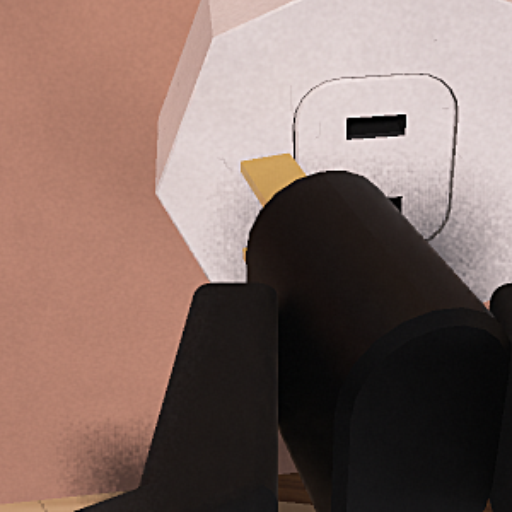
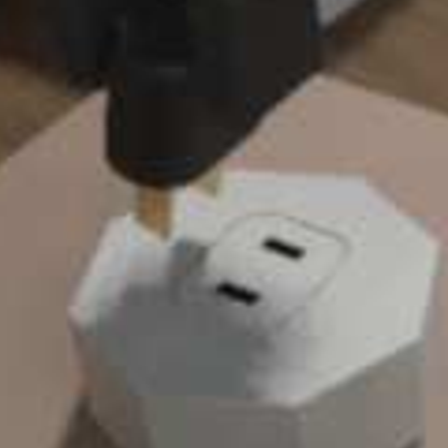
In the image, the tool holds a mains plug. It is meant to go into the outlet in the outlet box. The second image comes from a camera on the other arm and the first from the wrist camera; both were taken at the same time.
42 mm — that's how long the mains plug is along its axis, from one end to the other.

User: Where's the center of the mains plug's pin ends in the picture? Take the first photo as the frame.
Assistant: (264, 204)
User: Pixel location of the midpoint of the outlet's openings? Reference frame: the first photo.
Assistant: (374, 168)
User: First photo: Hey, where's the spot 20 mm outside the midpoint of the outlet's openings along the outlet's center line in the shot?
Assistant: (412, 256)
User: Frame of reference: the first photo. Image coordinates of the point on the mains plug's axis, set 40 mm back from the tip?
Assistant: (414, 439)
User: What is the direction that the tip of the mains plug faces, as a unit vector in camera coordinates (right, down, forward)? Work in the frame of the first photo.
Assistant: [-0.34, -0.40, 0.85]
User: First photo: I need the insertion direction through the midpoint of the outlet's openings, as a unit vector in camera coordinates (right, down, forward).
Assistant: [-0.11, -0.43, 0.90]
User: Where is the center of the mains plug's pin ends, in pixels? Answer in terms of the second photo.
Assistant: (178, 209)
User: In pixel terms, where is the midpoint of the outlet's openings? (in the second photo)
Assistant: (260, 270)
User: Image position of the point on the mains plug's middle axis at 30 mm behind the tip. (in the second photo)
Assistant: (191, 74)
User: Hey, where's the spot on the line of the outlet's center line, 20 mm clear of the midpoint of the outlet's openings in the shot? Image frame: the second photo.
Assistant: (249, 175)
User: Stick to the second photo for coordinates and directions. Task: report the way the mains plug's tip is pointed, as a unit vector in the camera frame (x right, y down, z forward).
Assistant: [-0.26, 0.69, 0.68]
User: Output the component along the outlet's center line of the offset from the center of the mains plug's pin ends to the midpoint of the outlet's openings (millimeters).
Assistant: 7 mm
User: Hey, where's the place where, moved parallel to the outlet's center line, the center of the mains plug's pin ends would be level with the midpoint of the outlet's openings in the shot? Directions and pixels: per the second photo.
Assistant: (183, 241)
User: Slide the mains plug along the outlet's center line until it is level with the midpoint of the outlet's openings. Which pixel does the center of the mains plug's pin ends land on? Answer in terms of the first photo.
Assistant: (259, 177)
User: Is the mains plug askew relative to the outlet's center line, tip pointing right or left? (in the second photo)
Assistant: left
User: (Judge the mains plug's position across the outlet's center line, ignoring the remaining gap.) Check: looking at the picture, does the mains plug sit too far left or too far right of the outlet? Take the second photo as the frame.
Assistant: Too far left
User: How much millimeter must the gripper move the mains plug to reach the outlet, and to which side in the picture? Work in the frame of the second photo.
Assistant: 12 mm to the right
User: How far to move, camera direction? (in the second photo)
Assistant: 10 mm toward the camera.
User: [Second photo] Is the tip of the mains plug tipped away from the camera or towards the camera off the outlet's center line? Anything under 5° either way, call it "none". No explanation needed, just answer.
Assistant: away
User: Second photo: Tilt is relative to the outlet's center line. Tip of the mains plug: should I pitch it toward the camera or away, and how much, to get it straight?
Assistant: Toward, 9°
